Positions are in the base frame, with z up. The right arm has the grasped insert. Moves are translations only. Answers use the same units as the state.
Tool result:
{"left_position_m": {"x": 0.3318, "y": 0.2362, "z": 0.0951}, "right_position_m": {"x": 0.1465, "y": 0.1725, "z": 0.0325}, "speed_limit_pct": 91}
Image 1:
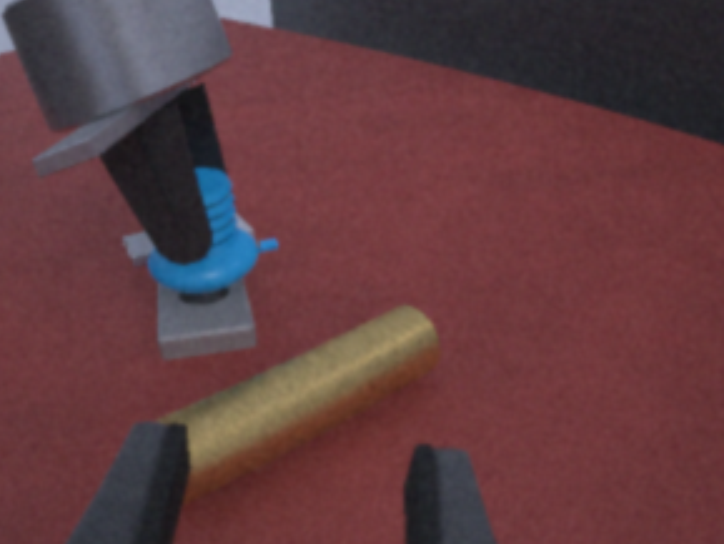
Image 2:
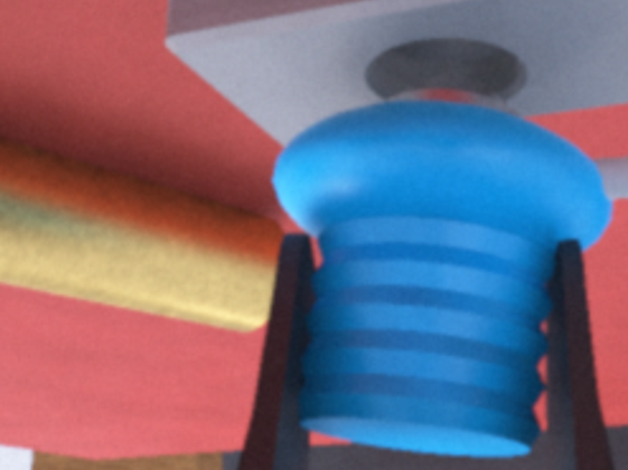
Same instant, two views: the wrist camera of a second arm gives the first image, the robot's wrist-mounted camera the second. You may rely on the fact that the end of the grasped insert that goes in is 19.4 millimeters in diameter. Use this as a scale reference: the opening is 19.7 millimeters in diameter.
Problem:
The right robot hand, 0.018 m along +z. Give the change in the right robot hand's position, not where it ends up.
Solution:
{"x": 0.0000, "y": 0.0000, "z": 0.0180}
